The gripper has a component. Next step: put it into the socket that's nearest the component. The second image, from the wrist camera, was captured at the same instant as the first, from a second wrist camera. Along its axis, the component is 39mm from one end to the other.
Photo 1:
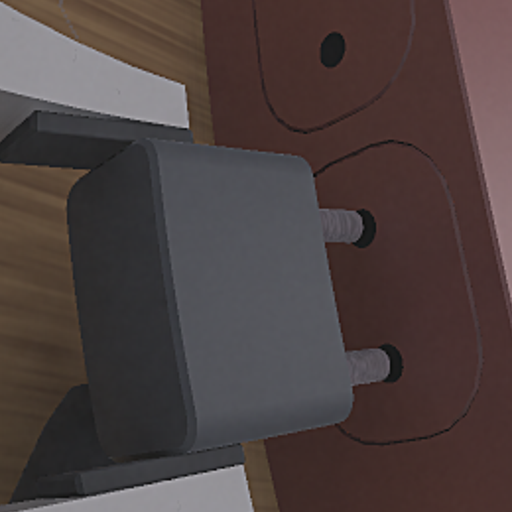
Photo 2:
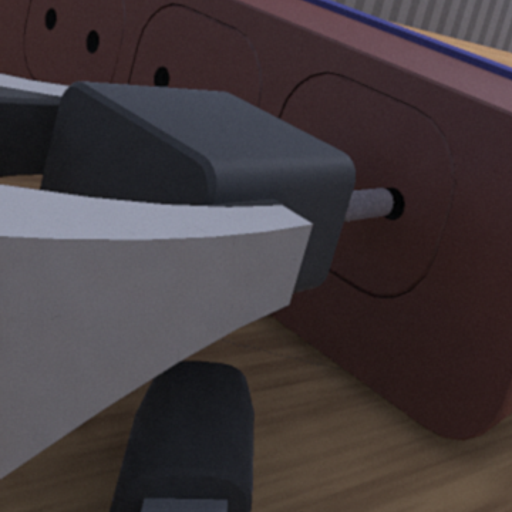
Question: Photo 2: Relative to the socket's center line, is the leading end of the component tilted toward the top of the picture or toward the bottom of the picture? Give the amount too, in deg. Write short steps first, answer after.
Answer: Leading end at (342, 179)
30 mm back along its center line: (180, 191)
If it were straight, that would be at (180, 192)
The difference has a component of 1.3 px toward the top of the picture
At about 7.78 px/mm, that's 1.3 / 7.78 = 0.2 mm
Its back end leans asin(0.2 / 30) = 0° that way
Final answer: 0°
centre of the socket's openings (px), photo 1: (374, 295)
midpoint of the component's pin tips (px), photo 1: (366, 294)
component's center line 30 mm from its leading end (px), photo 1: (184, 303)
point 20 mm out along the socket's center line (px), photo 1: (263, 301)
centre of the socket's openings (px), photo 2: (350, 181)
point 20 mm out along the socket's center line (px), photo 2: (255, 189)
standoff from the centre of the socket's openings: 2.1 mm
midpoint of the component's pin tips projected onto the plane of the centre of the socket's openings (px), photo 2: (351, 178)
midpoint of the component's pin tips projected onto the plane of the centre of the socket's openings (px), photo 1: (377, 294)
